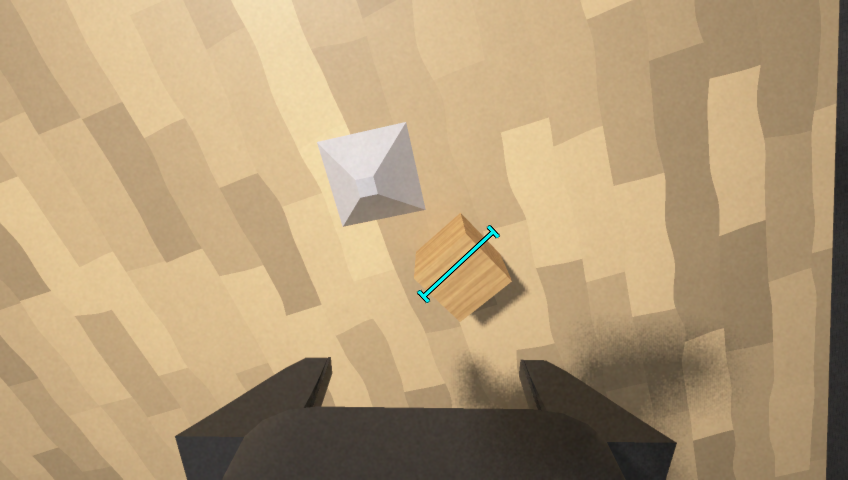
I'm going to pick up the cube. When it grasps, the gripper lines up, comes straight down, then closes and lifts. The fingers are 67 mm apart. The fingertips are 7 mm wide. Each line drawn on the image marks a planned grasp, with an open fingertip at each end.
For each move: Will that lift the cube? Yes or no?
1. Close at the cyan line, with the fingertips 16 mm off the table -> Yes
